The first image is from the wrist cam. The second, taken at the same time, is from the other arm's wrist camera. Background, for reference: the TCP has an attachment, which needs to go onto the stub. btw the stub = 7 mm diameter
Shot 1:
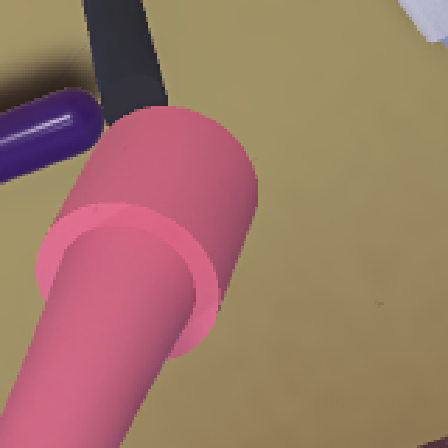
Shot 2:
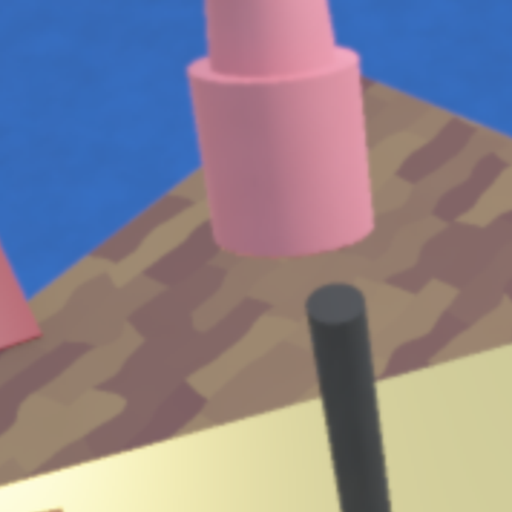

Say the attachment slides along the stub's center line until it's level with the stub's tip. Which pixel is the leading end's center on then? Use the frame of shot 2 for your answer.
[308, 317]
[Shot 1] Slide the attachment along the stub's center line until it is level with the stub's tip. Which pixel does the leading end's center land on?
[159, 129]
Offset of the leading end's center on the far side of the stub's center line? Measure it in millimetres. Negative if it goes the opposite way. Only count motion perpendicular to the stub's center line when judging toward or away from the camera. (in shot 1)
3
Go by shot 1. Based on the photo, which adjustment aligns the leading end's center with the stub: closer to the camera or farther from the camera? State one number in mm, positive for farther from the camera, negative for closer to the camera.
-3
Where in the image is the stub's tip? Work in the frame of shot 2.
[335, 303]
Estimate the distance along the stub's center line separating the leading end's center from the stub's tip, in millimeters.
12 mm
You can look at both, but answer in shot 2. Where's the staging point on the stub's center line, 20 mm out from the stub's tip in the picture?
[313, 157]
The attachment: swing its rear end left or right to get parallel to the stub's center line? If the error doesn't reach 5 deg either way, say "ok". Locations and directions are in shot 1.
right
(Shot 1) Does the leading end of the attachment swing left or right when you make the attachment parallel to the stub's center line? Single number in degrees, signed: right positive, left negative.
-21
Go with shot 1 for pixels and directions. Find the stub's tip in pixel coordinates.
[135, 106]
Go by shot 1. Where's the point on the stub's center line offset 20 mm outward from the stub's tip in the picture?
[156, 202]
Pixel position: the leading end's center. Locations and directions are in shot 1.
[172, 186]
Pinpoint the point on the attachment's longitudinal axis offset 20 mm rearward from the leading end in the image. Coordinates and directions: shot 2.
[270, 37]
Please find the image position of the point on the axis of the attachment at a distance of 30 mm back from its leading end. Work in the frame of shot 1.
[87, 370]
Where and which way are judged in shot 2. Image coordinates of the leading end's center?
[294, 232]
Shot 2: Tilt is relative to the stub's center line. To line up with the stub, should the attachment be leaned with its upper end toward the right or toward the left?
Its upper end should be leaned toward the left.
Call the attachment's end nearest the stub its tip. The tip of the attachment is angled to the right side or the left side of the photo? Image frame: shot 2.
It is angled to the left side.
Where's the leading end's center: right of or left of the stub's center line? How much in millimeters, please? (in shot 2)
left, 3 mm
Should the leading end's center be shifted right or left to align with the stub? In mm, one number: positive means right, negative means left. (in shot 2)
3
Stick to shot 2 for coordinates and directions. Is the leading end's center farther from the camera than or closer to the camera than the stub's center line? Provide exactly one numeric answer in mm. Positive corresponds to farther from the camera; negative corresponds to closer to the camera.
-2
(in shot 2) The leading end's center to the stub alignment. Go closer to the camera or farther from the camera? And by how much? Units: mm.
farther, 2 mm
